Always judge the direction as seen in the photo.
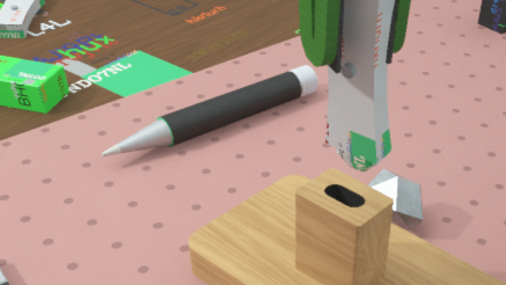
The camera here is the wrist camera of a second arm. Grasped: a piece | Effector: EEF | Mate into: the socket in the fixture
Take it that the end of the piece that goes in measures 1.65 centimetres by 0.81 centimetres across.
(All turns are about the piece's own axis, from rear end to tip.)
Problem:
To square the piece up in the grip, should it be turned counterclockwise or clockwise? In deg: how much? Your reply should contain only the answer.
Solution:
clockwise, 29°
